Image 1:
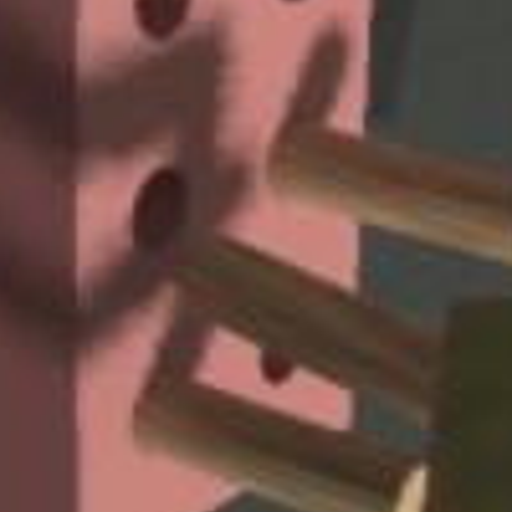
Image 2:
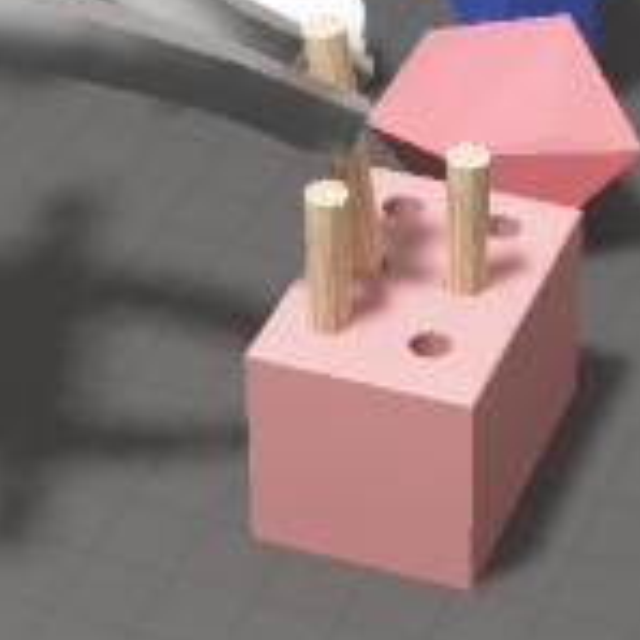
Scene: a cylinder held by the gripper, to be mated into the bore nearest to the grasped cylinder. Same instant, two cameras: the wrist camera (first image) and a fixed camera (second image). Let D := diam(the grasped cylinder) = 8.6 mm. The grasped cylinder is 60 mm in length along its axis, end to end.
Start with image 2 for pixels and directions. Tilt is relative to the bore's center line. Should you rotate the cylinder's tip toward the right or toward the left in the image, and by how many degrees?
Toward the left, 7.3°
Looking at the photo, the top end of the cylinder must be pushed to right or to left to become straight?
right
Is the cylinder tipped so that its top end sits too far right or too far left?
left
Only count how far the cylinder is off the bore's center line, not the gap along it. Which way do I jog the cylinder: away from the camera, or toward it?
away
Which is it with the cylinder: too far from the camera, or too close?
Too close to the camera, 5.7 mm.
